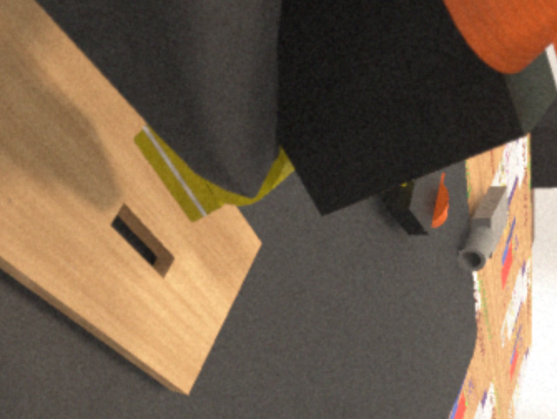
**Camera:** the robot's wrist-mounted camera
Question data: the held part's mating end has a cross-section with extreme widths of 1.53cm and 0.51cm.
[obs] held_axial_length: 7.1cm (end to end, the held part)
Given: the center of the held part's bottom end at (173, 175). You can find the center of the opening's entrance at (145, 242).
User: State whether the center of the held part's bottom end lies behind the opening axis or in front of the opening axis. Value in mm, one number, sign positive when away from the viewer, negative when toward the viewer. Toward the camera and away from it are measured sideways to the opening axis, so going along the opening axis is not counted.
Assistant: -2.7

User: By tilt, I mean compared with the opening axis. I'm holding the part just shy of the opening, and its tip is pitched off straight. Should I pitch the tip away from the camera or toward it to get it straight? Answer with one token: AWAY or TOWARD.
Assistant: TOWARD

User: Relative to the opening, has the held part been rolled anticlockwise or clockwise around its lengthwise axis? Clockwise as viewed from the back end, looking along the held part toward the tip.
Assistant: Clockwise

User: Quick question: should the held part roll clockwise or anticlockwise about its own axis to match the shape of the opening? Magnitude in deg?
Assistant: 19° anticlockwise

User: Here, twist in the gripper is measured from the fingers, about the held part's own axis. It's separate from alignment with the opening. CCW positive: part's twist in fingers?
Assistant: -19°

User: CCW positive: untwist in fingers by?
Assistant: +19°

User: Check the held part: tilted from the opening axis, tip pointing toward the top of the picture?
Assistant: No

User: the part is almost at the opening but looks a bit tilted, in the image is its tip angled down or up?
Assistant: its tip is angled down.

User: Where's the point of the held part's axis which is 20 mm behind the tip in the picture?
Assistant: (237, 127)

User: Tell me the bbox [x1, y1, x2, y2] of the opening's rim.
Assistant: [109, 202, 175, 278]

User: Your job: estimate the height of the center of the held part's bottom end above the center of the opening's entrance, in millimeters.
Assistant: 12.3

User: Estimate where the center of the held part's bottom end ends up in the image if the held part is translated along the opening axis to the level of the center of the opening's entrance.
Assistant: (125, 179)
